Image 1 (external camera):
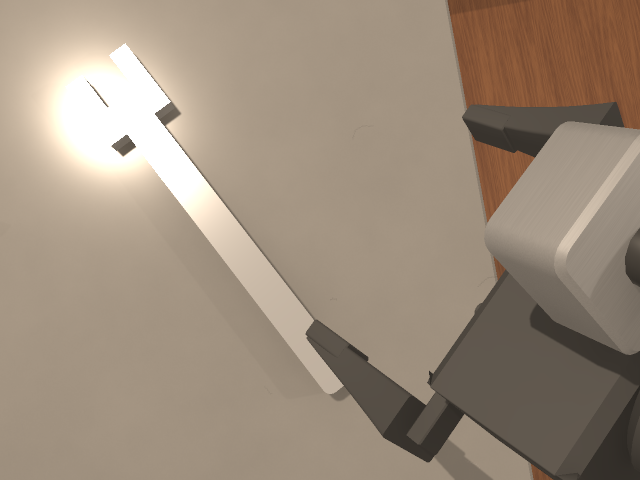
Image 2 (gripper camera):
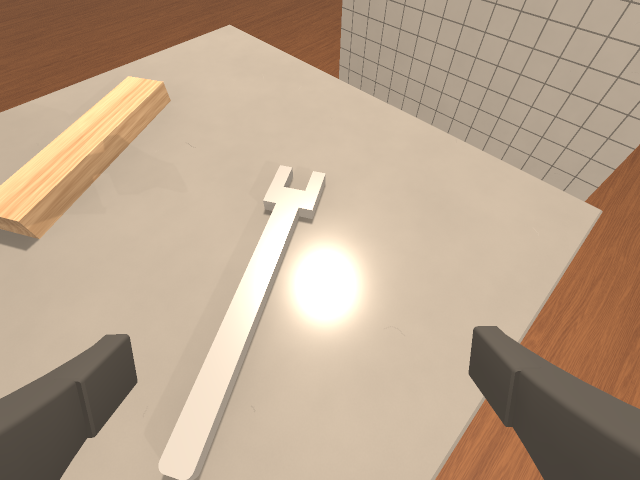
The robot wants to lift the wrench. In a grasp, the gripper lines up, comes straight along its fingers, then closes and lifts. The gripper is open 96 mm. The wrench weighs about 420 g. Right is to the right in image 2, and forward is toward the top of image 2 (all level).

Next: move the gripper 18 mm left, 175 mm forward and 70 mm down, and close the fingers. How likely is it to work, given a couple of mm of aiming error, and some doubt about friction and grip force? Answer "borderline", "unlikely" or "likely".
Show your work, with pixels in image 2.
Open fingertips: (227, 151) and (352, 149)
Their height above the table: 45 mm
Way in: clear.
Between the pads: nothing. They close 37 mm to the side of it.
Answer: unlikely

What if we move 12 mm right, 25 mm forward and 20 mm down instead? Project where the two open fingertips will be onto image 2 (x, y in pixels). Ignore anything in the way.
(210, 306) and (464, 301)

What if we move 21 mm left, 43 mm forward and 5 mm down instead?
(122, 243) and (378, 239)

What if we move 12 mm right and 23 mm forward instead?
(194, 286) and (488, 280)

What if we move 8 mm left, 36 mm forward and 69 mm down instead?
(202, 325) and (387, 321)
